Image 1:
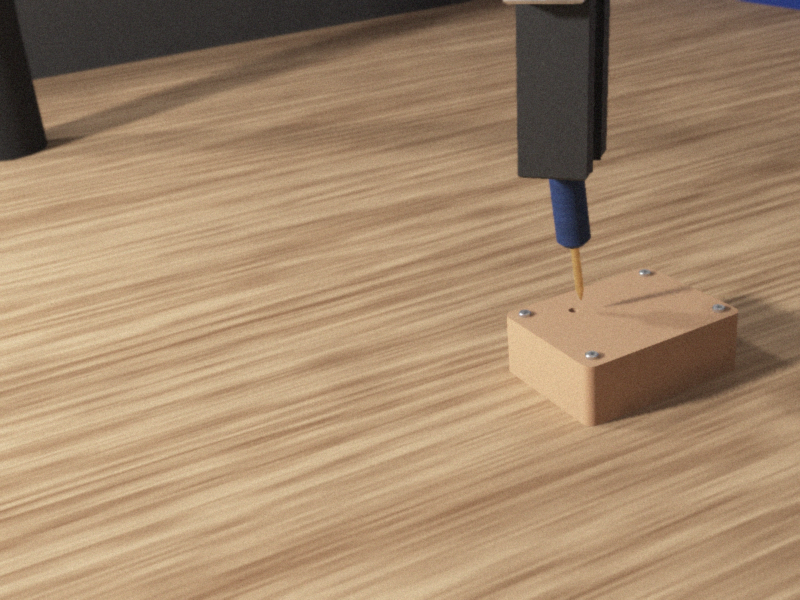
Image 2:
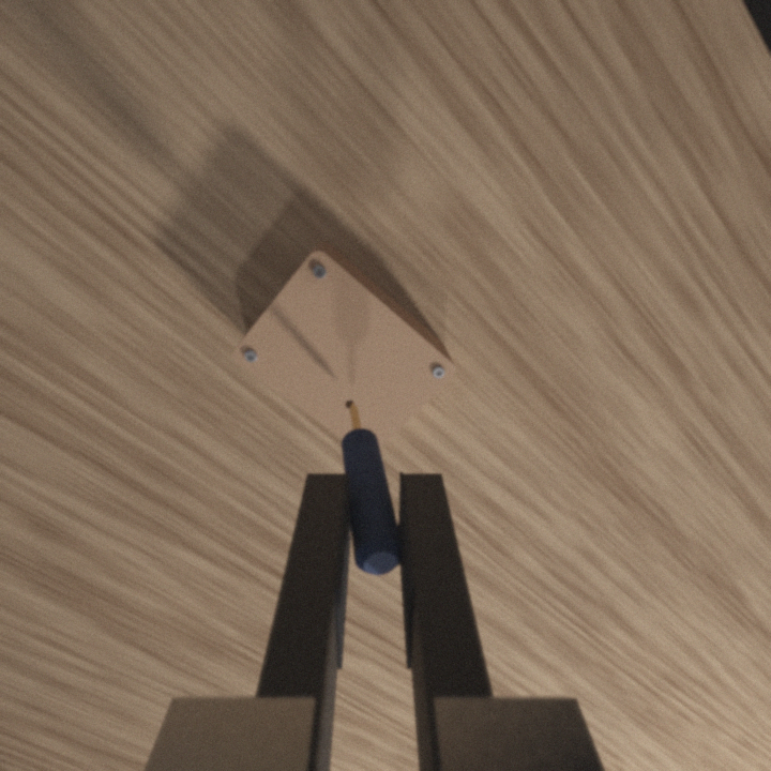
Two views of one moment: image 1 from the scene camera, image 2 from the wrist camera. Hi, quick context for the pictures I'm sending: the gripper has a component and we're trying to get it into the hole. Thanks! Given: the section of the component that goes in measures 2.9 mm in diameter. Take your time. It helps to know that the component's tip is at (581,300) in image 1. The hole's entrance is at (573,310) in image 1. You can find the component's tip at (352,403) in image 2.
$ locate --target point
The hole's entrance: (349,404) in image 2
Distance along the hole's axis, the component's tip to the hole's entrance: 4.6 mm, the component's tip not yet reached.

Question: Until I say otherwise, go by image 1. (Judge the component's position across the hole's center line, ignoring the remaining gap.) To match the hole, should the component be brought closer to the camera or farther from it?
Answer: Farther

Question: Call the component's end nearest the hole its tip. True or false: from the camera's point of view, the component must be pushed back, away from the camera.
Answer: True

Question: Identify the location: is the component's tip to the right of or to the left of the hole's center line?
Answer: right

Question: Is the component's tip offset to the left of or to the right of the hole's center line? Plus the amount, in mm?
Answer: right, 2.6 mm

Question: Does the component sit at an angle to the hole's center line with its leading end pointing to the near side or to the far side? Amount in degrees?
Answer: far side, 4.6°

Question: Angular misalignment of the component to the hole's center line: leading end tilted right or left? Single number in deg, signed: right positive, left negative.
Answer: 4.9

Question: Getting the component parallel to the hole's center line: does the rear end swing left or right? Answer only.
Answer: right
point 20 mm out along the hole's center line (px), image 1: (572,257)
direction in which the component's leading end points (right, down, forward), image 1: [0.19, 0.86, 0.48]
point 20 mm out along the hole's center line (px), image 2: (349,432)
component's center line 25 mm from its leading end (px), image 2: (360,445)
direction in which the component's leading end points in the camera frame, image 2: [-0.13, -0.49, 0.86]
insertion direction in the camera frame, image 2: [-0.03, -0.43, 0.90]
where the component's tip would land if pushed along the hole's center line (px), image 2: (352,397)
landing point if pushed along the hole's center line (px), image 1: (581,312)
